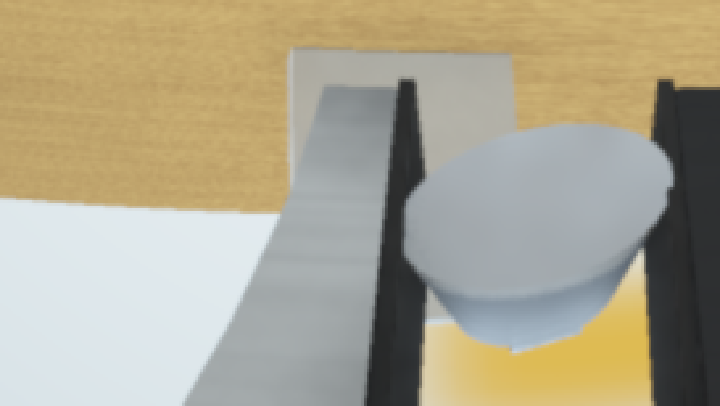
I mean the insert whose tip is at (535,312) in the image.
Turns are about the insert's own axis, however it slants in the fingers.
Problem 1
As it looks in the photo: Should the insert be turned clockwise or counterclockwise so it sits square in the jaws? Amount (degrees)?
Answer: Clockwise, 17 degrees
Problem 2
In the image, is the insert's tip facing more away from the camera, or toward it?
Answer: Away
